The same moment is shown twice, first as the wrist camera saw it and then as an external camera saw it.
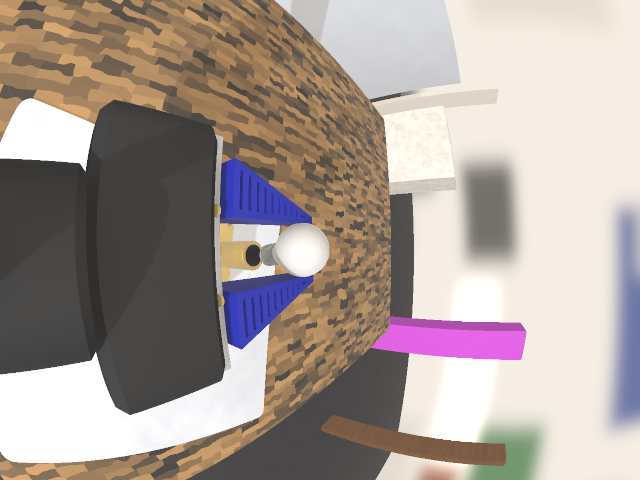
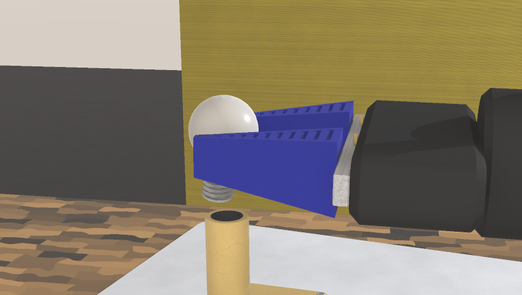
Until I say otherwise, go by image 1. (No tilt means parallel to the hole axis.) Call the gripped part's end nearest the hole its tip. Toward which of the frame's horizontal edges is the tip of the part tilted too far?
Toward the bottom edge
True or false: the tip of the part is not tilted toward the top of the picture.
True
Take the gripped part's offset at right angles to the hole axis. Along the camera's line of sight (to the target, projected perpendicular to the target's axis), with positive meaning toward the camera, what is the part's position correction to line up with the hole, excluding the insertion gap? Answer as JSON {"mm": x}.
{"mm": 4.1}
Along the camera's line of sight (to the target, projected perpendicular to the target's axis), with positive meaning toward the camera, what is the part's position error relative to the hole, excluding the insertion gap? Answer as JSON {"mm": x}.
{"mm": -4.1}
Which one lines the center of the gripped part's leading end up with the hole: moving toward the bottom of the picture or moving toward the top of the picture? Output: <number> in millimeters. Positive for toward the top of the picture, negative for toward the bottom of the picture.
-0.3
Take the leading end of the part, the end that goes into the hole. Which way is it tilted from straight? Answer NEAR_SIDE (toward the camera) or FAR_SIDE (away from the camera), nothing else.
FAR_SIDE
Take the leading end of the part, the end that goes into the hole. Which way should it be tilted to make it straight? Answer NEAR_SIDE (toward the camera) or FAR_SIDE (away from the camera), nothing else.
NEAR_SIDE
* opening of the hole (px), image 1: (253, 255)
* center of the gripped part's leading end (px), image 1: (267, 255)
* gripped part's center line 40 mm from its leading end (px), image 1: (313, 248)
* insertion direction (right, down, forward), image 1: [-0.85, 0.01, 0.53]
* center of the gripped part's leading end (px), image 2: (217, 196)
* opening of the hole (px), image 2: (226, 215)
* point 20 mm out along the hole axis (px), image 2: (225, 172)
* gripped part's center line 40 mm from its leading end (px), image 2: (225, 111)
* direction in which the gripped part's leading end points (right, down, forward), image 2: [-0.10, 0.92, 0.39]
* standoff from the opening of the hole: 8.9 mm
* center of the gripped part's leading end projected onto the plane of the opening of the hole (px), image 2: (217, 215)
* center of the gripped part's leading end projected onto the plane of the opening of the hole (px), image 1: (258, 255)
